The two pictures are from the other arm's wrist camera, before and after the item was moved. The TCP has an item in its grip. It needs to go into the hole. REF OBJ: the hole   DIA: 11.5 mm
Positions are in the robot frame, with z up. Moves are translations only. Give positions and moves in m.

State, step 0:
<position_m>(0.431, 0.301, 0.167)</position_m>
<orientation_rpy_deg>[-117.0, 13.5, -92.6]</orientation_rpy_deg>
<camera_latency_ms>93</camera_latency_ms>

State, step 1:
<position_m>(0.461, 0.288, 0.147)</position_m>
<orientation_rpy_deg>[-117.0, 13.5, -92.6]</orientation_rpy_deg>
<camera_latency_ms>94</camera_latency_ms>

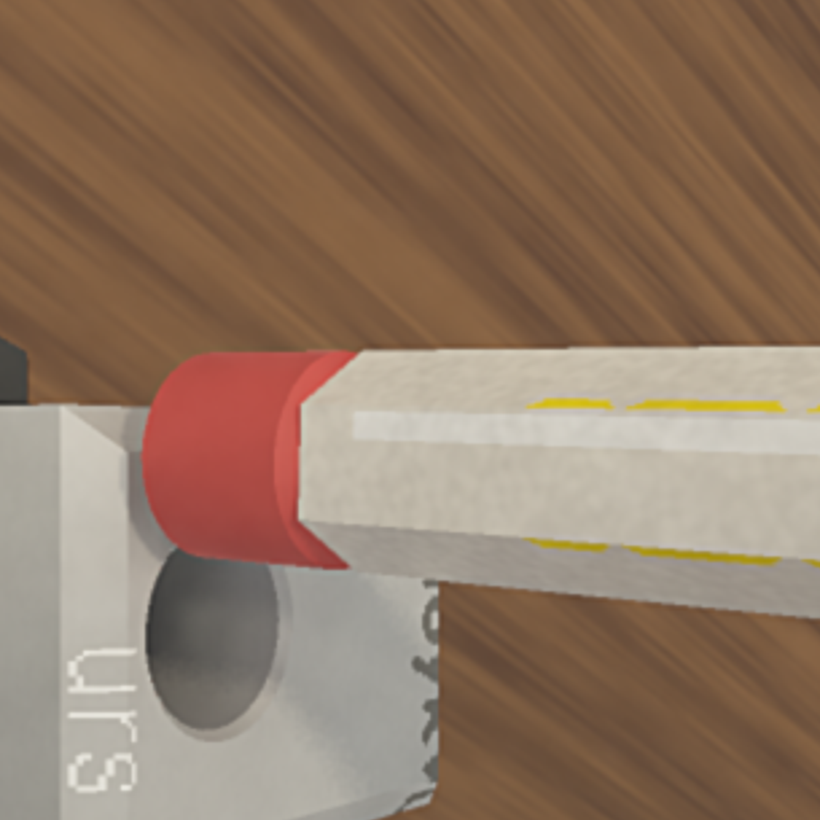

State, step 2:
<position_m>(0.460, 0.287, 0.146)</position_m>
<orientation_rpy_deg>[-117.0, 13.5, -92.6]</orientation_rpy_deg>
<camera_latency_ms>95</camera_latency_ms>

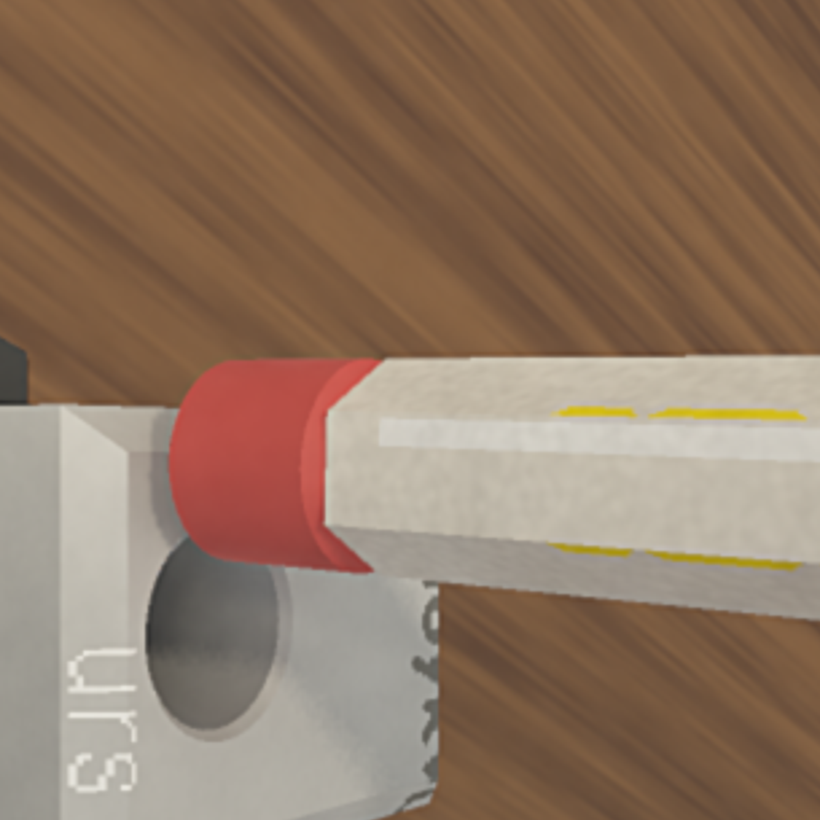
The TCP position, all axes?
(0.460, 0.287, 0.146)
